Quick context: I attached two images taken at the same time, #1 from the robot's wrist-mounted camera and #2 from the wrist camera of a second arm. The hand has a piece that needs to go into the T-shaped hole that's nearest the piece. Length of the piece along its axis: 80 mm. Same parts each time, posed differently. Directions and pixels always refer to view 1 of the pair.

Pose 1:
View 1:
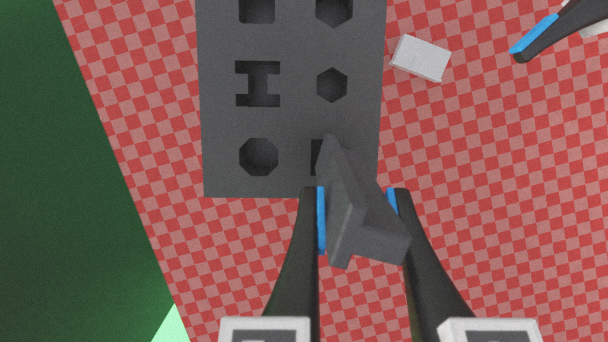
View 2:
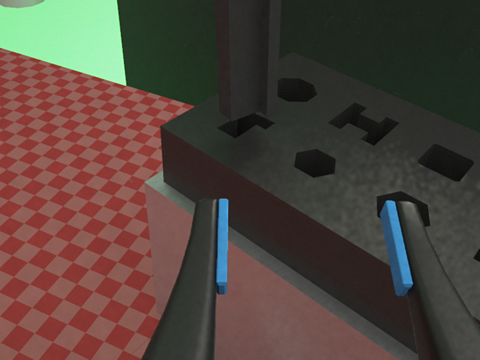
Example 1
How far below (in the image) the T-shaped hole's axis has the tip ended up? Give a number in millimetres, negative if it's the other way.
-2.9

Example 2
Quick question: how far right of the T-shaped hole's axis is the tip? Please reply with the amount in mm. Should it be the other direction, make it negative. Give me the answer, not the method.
2.8

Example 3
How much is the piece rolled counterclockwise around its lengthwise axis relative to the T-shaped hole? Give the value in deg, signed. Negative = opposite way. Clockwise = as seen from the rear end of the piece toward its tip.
-15

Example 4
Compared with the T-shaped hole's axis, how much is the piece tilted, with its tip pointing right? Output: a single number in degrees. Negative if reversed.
0
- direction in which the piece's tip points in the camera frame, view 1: [-0.02, -0.29, 0.96]
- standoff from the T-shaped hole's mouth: 7.8 mm

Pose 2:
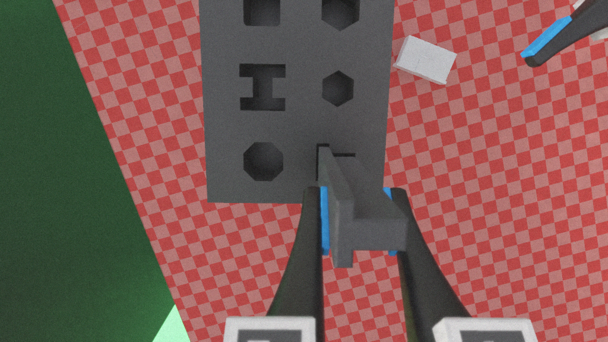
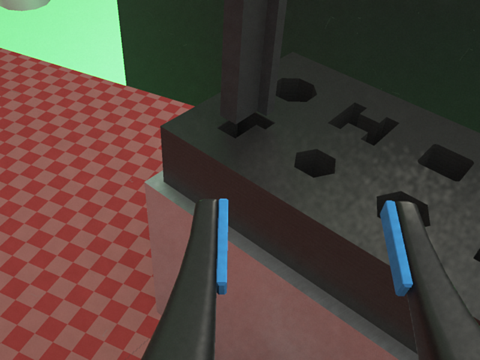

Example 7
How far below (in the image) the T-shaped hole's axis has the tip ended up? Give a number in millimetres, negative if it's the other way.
0.0

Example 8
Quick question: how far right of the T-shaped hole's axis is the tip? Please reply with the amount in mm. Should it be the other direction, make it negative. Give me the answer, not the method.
0.0

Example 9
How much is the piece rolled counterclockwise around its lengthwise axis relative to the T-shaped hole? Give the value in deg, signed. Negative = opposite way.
0

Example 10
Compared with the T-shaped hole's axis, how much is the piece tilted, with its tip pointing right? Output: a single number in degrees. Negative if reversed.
0
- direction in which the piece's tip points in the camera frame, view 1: [-0.01, -0.21, 0.98]
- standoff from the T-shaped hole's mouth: 4.6 mm

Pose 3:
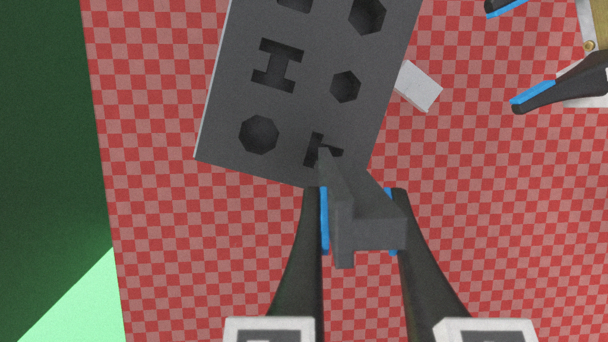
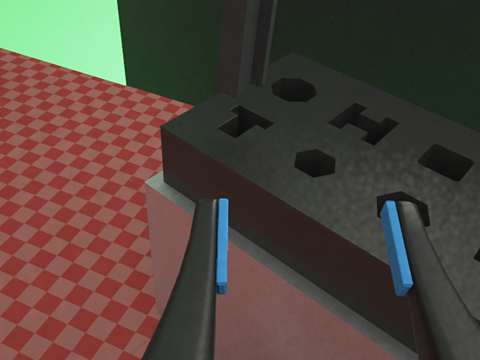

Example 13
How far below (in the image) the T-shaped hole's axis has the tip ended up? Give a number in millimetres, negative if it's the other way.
2.0

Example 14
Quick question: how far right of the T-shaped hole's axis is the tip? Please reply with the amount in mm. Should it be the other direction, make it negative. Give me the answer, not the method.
2.9

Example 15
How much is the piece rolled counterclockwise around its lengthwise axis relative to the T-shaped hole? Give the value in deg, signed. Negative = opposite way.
18

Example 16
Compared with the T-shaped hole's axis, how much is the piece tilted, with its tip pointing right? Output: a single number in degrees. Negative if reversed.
4
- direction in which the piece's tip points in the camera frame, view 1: [-0.01, -0.21, 0.98]
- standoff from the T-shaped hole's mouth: 16.4 mm

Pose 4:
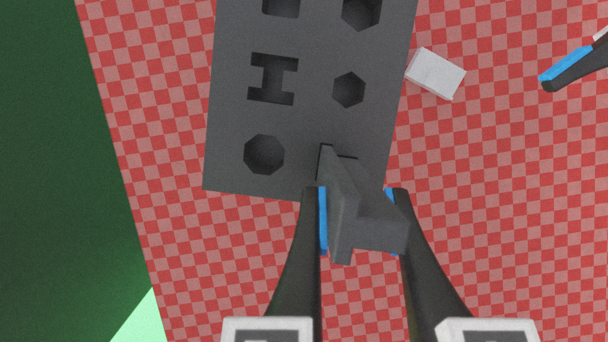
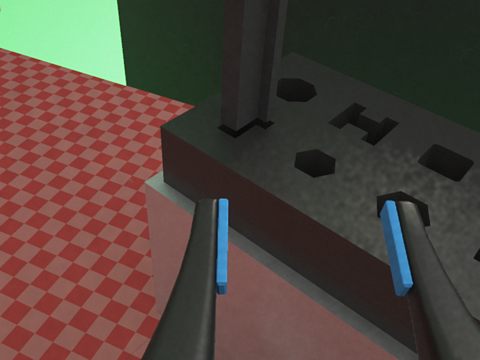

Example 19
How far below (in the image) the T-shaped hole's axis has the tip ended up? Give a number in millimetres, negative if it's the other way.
-0.2

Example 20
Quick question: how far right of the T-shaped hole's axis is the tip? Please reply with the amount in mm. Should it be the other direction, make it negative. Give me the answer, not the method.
-0.2

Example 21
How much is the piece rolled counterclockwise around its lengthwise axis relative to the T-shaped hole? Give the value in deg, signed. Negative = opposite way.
0

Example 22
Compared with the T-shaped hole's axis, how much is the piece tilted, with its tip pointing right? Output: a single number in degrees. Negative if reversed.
0
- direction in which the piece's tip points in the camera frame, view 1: [-0.02, -0.21, 0.98]
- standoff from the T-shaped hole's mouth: 1.7 mm
